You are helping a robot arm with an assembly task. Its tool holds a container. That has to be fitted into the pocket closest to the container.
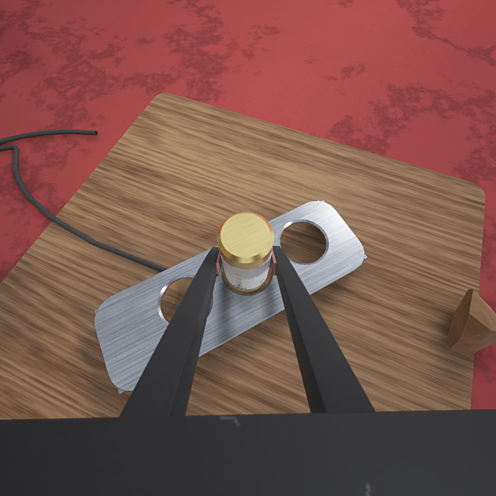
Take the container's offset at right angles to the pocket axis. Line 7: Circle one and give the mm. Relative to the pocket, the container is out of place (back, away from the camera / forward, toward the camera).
Forward, toward the camera, 2.1 mm
